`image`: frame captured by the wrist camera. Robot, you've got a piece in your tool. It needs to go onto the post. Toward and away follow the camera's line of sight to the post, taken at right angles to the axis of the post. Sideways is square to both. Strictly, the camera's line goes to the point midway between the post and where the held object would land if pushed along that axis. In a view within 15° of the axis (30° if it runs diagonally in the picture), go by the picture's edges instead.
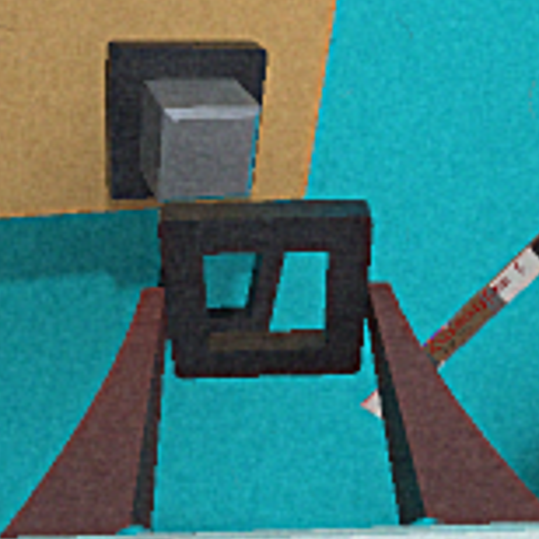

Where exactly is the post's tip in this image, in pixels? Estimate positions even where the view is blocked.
[211, 158]
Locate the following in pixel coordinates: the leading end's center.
[265, 284]
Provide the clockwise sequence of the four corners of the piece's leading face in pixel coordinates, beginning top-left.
[158, 202], [370, 197], [357, 354], [176, 359]
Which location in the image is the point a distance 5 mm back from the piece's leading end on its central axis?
[266, 299]
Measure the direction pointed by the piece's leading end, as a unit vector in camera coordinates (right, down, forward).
[-0.03, -0.64, 0.77]
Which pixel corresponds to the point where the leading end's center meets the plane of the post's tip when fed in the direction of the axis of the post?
[202, 189]
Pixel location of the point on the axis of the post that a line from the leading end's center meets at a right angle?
[278, 249]
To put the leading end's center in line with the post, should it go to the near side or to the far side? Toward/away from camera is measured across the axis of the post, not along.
Near side
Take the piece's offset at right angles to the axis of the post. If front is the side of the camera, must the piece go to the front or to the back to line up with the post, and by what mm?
To the front, 6 mm.
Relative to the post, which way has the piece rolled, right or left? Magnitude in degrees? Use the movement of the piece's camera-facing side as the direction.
Left, 8°
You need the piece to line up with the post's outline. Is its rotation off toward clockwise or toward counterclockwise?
It's off toward counterclockwise.
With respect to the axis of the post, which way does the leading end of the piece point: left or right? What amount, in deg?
Right, 18°
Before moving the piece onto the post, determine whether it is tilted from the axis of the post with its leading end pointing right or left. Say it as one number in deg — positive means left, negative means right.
-18
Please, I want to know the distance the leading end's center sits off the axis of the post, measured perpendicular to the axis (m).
0.008 m
